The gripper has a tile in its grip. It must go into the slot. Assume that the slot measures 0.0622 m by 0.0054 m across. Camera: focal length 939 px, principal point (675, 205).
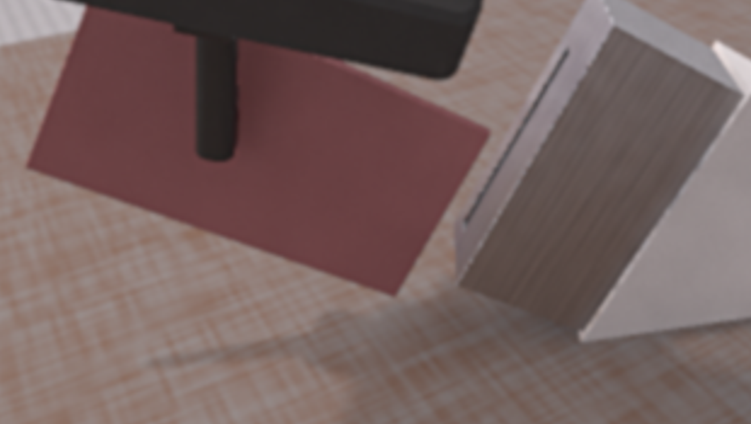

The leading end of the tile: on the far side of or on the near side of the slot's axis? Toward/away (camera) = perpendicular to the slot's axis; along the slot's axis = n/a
Far side

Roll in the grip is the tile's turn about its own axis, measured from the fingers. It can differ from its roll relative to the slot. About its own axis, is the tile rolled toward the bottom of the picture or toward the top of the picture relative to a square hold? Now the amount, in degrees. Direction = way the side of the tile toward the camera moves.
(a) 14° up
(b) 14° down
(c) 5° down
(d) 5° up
a

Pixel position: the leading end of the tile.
(441, 216)

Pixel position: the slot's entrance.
(513, 141)

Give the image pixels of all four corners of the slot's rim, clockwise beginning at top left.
(566, 45), (569, 53), (463, 230), (463, 220)

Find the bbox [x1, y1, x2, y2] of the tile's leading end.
[395, 128, 491, 297]

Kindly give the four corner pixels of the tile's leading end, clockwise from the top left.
(490, 128), (491, 135), (395, 297), (396, 289)

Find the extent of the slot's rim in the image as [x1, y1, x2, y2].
[463, 45, 569, 230]

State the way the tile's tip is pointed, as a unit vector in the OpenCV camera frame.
[0.82, 0.37, 0.43]

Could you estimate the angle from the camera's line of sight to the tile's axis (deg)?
77

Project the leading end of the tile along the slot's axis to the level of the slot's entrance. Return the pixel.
(465, 225)
